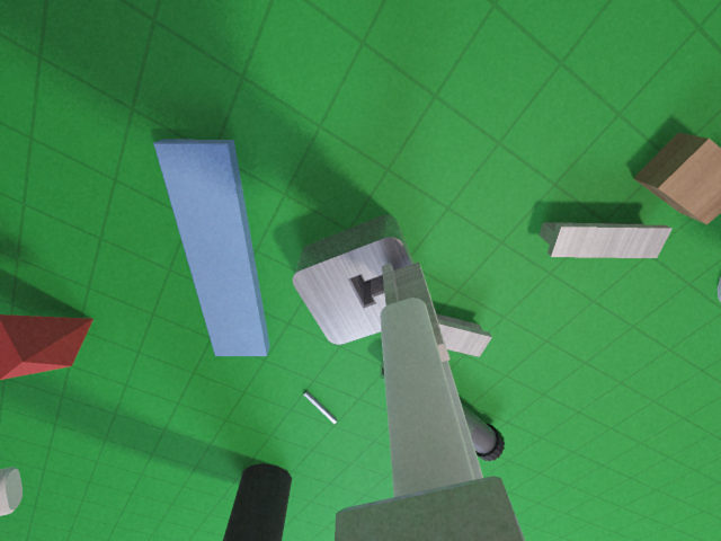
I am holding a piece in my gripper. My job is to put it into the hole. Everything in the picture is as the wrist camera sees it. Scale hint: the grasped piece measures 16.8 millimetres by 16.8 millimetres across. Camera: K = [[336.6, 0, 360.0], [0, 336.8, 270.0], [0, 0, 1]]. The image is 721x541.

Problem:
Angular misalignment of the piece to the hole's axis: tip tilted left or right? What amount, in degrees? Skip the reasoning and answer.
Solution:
0°
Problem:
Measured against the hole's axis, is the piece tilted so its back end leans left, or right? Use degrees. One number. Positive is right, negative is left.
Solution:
0
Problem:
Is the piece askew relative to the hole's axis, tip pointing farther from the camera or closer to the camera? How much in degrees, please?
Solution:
0°
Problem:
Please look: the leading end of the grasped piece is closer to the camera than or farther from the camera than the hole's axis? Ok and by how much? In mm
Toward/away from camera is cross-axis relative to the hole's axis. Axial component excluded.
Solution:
8.5 mm closer
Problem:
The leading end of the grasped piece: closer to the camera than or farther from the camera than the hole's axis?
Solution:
Closer
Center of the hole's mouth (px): (373, 287)
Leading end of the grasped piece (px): (404, 274)
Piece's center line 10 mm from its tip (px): (406, 285)
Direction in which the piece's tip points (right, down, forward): [0.00, -0.51, 0.86]
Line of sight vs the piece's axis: 32°
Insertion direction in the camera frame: [0.00, -0.51, 0.86]
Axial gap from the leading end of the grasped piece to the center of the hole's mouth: 5.1 mm
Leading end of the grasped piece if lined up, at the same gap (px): (373, 293)
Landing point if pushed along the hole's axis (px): (403, 269)
